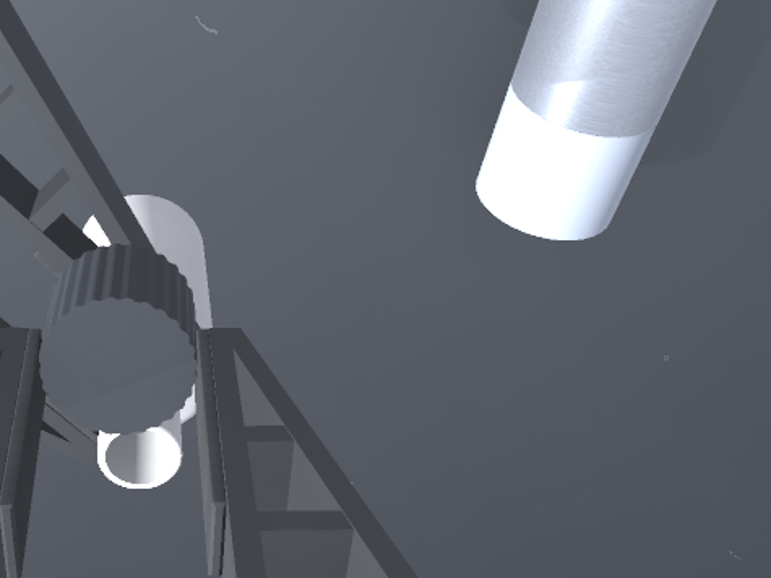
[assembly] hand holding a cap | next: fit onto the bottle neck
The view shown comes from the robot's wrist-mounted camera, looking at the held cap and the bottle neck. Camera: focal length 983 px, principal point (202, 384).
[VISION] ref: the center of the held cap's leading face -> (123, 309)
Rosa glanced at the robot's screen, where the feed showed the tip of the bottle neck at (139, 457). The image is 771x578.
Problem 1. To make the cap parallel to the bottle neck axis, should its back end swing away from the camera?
yes
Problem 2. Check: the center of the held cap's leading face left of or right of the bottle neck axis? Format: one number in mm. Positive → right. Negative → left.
-2.5
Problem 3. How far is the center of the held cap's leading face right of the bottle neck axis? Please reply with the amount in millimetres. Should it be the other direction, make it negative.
-2.5
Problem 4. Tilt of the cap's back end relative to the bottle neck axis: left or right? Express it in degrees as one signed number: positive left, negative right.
1
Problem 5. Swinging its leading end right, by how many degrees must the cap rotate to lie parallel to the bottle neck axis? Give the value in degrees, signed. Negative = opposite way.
-1
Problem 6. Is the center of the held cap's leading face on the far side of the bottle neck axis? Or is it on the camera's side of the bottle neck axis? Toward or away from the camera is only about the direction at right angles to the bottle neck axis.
camera's side
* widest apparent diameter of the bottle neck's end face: 85 px
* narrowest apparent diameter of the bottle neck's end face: 66 px
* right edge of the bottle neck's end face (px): (182, 458)
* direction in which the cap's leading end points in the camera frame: [-0.03, -0.52, 0.86]
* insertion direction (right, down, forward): [-0.05, -0.56, 0.83]
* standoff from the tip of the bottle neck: 3.2 mm
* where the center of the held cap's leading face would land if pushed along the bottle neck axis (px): (124, 297)
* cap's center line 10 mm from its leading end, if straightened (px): (121, 352)
